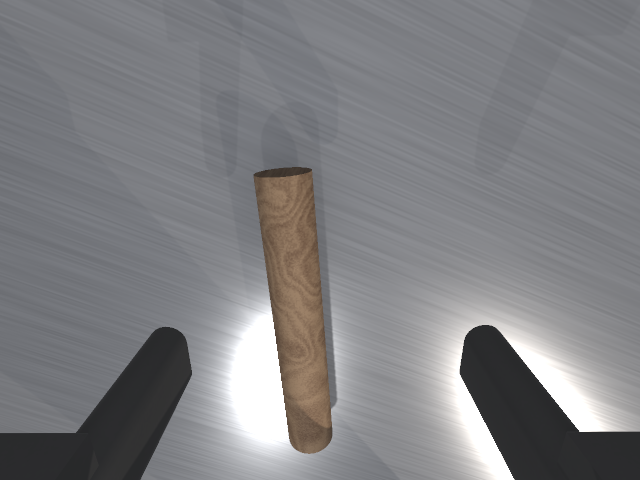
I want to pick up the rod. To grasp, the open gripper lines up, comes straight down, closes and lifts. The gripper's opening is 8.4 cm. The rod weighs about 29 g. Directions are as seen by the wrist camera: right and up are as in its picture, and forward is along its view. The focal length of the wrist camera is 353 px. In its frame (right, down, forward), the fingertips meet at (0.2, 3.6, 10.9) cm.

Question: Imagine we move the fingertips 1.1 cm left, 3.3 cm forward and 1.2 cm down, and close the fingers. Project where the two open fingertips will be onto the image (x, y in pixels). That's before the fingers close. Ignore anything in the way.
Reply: (194, 357) and (401, 356)

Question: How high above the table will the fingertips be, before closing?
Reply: 2.6 cm

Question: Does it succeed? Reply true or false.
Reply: false

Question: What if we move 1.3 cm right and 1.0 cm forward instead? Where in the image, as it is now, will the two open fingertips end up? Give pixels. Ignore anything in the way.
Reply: (240, 345) and (488, 344)

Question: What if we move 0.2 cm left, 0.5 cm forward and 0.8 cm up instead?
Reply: (188, 327) and (447, 325)

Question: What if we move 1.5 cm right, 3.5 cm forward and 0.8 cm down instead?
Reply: (256, 347) and (462, 346)

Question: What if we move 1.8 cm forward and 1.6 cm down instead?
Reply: (208, 384) and (441, 383)
